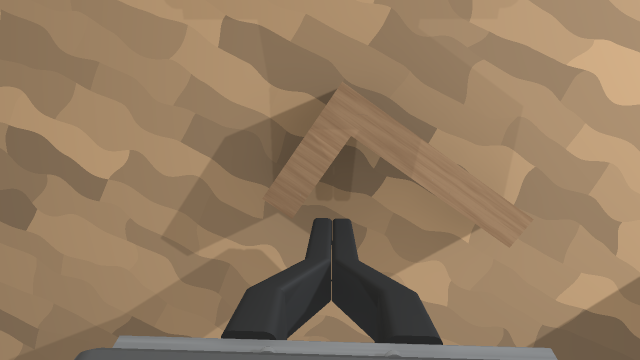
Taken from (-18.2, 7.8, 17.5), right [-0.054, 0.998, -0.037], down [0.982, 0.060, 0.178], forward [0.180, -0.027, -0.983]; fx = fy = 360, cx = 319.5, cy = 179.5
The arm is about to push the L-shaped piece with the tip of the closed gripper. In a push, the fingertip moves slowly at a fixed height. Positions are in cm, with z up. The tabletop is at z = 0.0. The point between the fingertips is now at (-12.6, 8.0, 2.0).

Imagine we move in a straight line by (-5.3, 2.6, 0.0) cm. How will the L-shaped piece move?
It slides, and turns clockwise by about 20° (seen from above).

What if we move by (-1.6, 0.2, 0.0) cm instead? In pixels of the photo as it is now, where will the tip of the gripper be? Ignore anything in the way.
(339, 206)

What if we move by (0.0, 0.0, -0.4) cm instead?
(332, 237)

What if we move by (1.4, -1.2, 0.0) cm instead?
(303, 267)

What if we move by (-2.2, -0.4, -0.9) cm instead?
(325, 188)

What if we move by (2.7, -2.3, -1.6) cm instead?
(283, 276)

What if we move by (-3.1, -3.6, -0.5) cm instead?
(257, 166)
